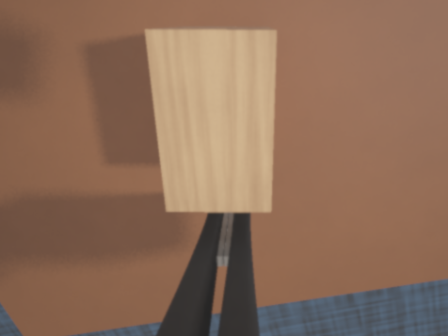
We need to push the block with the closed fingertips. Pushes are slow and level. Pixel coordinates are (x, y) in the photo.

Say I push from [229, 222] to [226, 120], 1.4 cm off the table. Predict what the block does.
It slides along with almost no turn.
